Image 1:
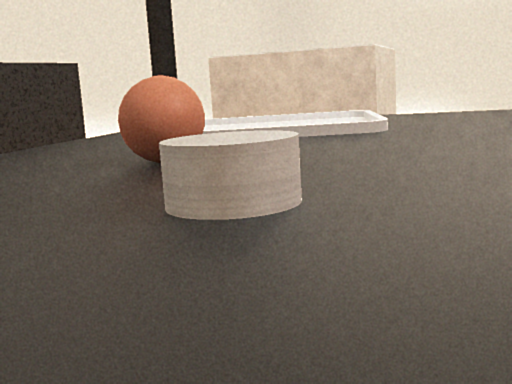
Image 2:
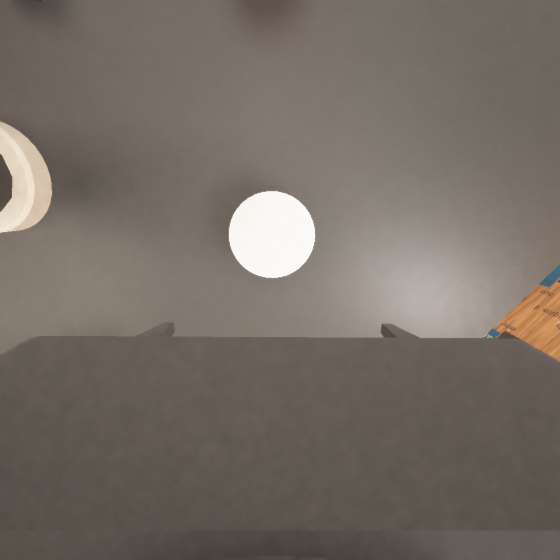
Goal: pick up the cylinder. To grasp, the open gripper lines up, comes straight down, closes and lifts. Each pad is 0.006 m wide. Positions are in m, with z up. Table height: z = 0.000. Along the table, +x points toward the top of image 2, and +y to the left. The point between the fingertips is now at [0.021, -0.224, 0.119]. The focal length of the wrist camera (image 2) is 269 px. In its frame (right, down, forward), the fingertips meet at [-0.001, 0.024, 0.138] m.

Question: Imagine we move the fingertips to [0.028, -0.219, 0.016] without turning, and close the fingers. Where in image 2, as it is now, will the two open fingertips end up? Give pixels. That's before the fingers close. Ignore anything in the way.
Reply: [212, 266] and [333, 266]

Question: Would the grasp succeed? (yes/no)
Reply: no
